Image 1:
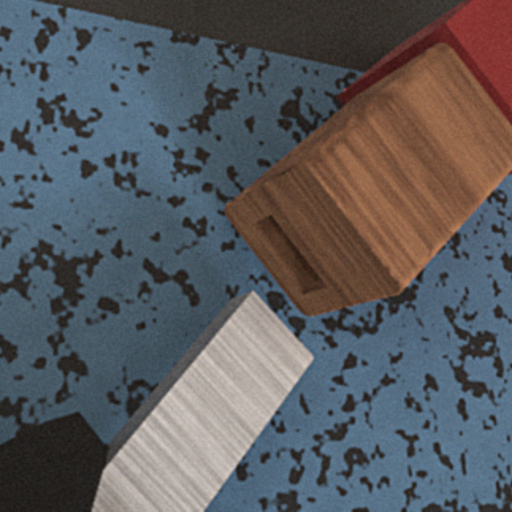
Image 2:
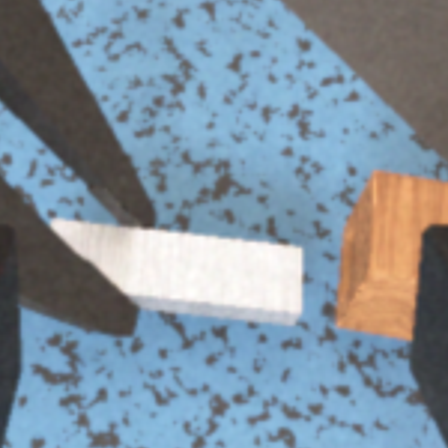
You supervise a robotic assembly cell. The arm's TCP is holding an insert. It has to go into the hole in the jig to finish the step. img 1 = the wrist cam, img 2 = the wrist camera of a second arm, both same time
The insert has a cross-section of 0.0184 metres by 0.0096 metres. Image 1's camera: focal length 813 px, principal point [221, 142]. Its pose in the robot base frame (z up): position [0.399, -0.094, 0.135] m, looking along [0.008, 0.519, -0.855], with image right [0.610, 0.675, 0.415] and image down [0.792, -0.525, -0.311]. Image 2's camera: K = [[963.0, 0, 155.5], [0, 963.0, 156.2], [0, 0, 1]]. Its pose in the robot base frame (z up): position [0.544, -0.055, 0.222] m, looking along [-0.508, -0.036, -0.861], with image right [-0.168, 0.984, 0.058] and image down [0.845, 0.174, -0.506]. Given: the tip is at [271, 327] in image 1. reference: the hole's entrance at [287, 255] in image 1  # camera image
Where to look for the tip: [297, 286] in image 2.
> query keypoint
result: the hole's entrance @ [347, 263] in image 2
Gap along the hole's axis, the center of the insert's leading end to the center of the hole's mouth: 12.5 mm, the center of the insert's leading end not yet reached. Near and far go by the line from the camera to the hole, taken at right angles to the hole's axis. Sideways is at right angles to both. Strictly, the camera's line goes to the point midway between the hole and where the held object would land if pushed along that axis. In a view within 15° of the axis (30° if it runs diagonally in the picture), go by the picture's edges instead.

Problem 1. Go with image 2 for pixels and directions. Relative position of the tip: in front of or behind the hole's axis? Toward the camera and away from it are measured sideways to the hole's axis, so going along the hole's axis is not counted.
in front
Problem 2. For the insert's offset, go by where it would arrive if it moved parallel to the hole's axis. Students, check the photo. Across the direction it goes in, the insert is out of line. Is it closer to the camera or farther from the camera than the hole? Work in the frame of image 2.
Closer
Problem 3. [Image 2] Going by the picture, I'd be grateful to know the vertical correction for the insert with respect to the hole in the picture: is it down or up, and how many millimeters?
Up, 8.6 mm
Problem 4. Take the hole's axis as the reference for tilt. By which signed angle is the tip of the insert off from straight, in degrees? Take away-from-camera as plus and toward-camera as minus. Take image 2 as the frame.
+5°
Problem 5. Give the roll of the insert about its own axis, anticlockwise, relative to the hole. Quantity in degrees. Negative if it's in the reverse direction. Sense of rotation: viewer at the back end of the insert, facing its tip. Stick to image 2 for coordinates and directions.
0
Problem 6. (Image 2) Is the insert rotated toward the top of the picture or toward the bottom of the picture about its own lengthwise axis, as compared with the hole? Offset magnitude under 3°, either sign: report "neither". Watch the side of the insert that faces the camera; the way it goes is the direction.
neither
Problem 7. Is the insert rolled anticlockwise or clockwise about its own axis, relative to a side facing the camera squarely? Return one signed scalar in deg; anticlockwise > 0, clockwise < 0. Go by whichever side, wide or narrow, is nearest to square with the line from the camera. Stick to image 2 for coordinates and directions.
24
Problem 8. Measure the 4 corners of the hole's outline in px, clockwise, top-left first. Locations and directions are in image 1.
[249, 225], [271, 214], [327, 287], [302, 294]
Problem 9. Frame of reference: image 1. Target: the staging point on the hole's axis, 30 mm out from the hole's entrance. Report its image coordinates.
[188, 349]
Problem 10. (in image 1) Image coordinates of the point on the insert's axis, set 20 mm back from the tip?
[213, 402]
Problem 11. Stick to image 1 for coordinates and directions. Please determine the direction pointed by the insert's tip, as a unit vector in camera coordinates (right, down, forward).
[0.59, -0.58, 0.56]
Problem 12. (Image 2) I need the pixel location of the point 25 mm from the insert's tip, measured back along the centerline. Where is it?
[204, 276]
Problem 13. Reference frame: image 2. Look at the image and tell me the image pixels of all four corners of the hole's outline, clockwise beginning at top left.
[354, 224], [349, 287], [340, 302], [345, 240]
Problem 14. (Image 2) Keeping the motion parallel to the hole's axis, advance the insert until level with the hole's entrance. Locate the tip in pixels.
[344, 295]
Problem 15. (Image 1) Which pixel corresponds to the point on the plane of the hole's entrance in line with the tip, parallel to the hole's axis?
[309, 289]
